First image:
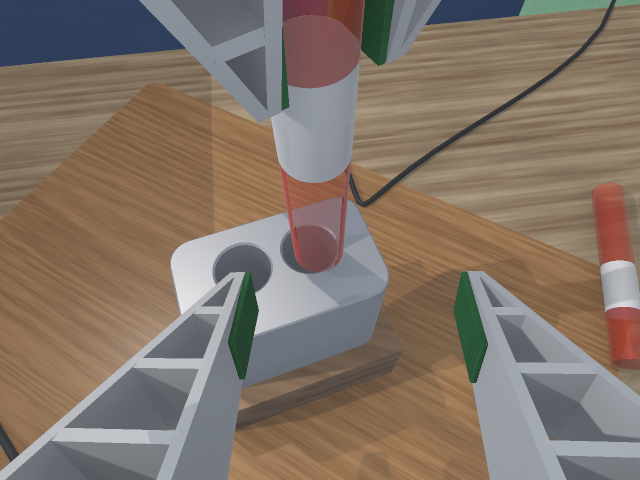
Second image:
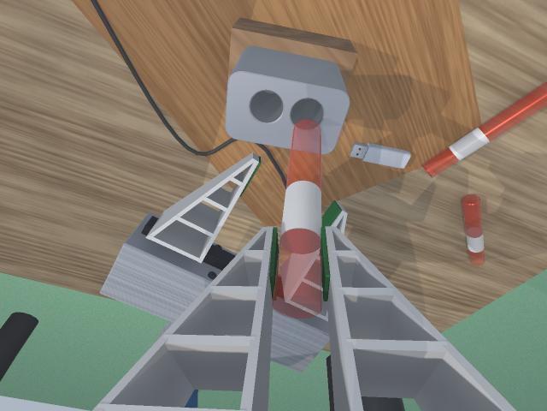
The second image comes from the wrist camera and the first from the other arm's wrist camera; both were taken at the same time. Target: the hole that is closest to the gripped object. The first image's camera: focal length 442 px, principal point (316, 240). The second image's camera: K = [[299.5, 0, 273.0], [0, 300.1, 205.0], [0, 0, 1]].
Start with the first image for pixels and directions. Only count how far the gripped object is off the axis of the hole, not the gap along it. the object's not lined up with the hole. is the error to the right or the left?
to the right
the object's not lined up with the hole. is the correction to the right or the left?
to the left
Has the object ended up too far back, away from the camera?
No
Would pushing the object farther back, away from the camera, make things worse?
No
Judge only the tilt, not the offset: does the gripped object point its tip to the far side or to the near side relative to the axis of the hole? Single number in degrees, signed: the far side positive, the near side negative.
5
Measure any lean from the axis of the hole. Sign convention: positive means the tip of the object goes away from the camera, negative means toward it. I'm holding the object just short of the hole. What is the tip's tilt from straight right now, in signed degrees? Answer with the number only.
5
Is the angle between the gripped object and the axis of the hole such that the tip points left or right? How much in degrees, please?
right, 1 degree
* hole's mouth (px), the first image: (309, 247)
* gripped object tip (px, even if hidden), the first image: (318, 250)
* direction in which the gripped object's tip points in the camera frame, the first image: [0.02, 0.42, 0.91]
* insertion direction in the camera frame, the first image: [0.01, 0.50, 0.86]
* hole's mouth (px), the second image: (307, 115)
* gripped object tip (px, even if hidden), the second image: (307, 130)
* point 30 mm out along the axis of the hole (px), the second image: (308, 142)
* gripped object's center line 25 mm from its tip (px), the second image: (305, 158)
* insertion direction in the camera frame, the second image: [0.06, -0.65, 0.76]
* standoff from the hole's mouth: 7 mm
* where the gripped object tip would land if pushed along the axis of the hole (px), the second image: (306, 125)
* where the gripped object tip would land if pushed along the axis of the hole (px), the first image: (318, 260)
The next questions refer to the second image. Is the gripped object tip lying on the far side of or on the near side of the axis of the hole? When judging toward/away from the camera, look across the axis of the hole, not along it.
far side
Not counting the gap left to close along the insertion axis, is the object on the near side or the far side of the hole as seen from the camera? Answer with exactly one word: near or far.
far
